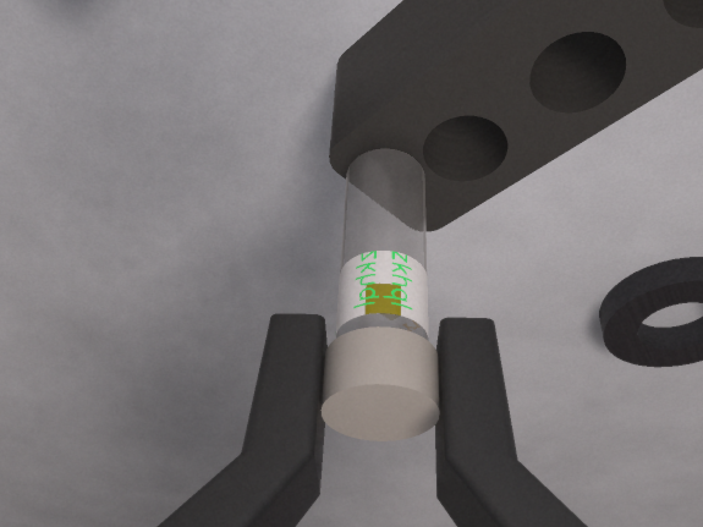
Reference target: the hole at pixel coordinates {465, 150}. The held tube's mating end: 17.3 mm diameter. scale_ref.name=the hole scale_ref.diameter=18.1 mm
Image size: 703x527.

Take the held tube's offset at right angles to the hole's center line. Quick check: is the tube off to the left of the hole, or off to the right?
It's off to the left.

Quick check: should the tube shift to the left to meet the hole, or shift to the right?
It should shift to the right.

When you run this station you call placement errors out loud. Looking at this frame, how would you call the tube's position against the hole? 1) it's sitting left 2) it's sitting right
1

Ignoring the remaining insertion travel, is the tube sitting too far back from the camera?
Yes.
